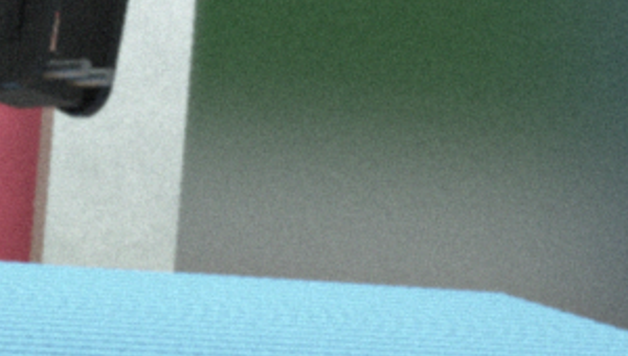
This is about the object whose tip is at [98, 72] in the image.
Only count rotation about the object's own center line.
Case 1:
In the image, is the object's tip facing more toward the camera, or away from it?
toward

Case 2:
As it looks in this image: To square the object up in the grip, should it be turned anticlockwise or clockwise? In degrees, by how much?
clockwise, 5°
